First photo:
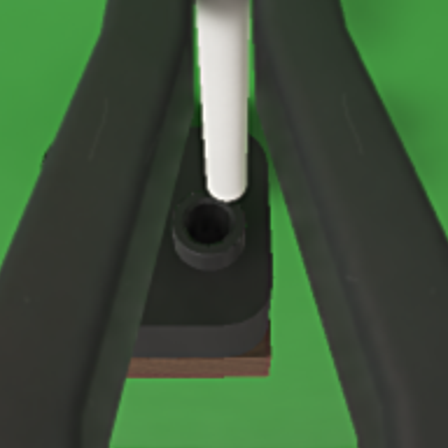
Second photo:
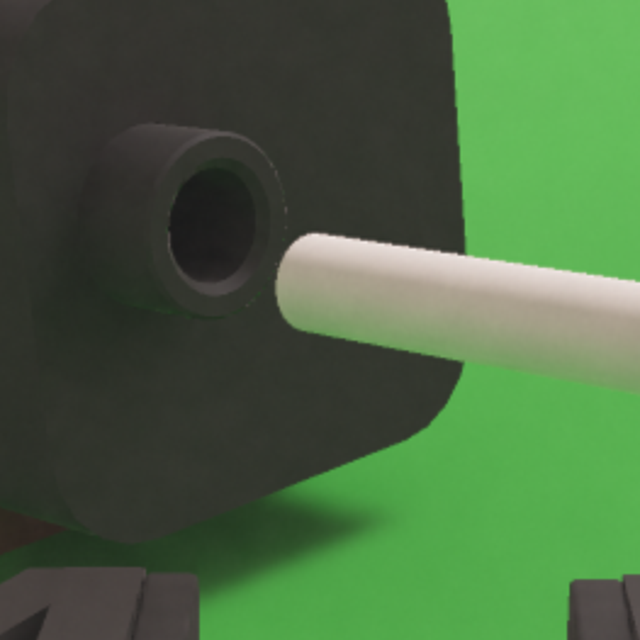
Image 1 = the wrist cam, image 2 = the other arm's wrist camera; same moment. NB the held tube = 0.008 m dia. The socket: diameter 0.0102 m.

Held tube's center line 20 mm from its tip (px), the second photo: (495,314)
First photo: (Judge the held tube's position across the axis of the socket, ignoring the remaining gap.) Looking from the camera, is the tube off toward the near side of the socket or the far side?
Far side
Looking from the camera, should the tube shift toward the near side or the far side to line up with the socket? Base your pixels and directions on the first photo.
Near side
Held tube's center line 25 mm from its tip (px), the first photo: (225,124)
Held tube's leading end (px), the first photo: (226,183)
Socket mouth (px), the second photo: (219,226)
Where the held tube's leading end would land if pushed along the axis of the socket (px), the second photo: (185,261)
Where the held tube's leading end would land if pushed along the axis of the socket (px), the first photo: (227,213)
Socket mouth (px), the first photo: (208,221)
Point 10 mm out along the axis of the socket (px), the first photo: (207,203)
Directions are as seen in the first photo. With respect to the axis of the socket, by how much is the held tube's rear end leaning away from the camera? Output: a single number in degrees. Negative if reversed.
0
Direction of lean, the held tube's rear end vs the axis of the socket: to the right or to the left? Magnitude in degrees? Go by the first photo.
0 deg
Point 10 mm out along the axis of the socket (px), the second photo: (299,239)
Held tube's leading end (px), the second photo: (311,282)
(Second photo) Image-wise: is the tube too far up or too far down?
Too far down
